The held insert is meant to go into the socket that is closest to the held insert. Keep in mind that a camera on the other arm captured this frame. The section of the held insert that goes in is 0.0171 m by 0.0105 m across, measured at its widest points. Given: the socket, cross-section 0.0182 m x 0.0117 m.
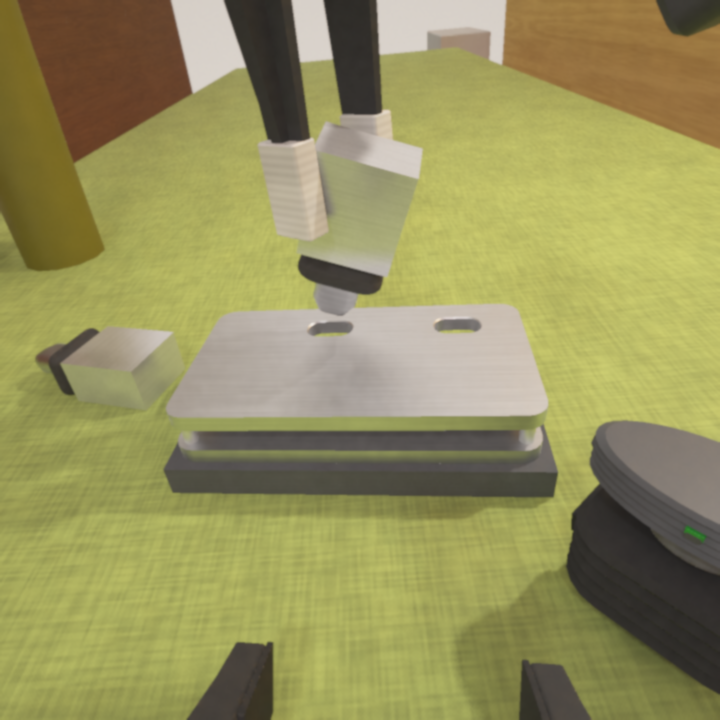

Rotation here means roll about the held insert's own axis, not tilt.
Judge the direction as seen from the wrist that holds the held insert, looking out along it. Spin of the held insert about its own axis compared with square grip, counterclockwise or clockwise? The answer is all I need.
Counterclockwise

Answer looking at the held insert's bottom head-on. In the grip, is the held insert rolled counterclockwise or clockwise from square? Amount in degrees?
Clockwise, 31 deg

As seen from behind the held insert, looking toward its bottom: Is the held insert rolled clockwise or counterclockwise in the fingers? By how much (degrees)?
Counterclockwise, 31 deg
